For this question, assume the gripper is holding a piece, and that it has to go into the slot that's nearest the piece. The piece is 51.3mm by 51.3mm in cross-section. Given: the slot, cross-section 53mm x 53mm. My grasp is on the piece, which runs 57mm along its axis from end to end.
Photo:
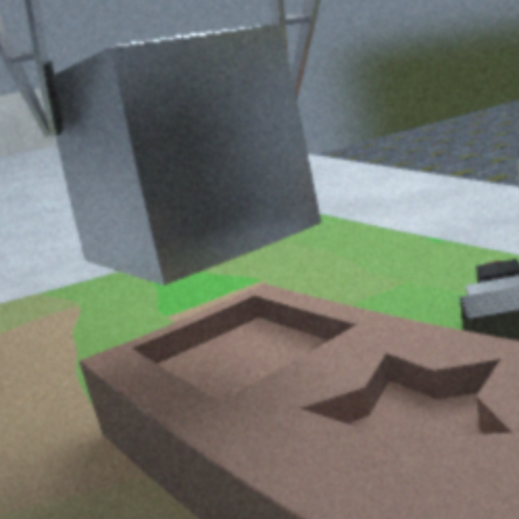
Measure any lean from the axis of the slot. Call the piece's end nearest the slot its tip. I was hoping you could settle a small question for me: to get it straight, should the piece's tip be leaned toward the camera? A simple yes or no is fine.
No
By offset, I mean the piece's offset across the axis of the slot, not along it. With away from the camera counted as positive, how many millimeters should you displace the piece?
9.6 mm
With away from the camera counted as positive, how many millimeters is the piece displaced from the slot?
-9.6 mm
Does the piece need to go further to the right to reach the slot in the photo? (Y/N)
Y
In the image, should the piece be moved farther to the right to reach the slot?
Yes
